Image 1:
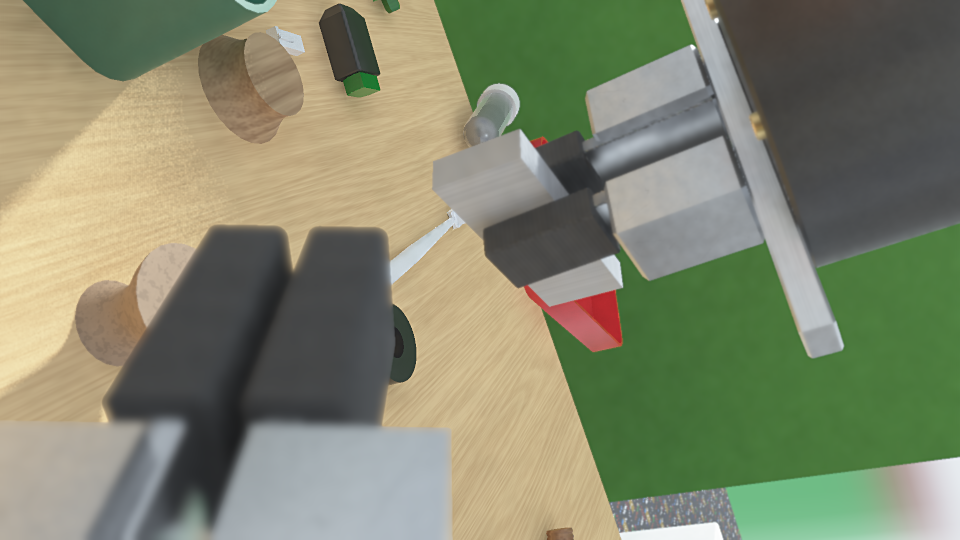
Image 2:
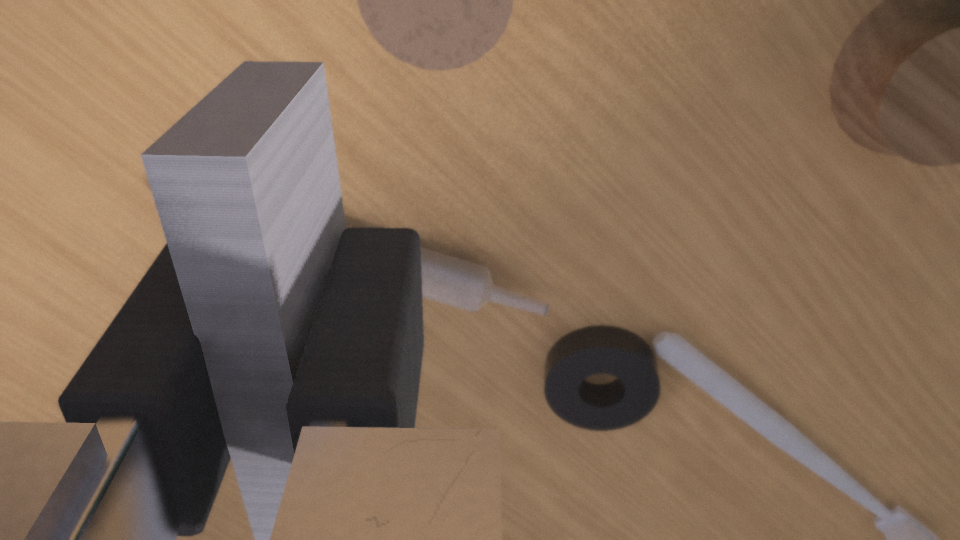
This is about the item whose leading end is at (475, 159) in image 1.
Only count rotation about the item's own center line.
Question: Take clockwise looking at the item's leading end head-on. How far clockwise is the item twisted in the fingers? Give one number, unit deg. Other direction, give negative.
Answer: +4

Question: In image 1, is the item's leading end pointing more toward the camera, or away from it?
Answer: Toward

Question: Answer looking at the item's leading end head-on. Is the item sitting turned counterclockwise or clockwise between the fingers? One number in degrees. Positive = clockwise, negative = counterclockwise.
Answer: +4

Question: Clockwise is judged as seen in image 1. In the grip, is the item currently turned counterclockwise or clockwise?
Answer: Clockwise

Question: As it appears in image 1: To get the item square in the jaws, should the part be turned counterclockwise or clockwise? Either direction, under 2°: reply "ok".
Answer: Counterclockwise
